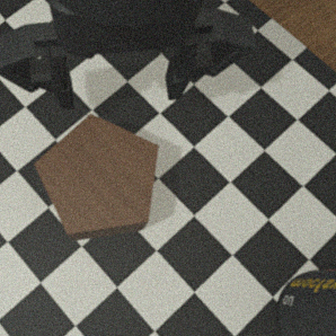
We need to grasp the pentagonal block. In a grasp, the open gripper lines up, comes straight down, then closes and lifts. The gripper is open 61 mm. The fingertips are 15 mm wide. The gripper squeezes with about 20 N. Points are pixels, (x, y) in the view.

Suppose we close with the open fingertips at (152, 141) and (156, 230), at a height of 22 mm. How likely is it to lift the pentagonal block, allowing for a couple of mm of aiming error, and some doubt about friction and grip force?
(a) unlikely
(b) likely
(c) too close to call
c
